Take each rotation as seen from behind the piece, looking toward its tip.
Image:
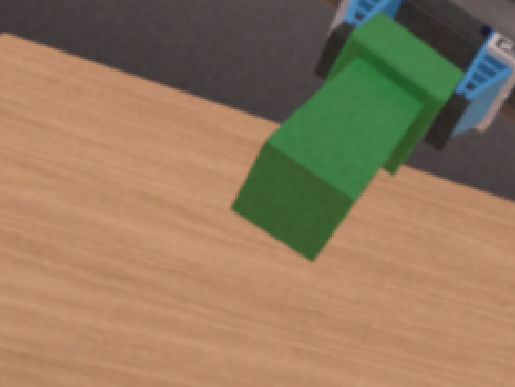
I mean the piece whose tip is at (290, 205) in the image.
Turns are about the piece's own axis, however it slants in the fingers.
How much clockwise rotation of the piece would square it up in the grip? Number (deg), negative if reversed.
5
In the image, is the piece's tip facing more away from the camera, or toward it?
Toward
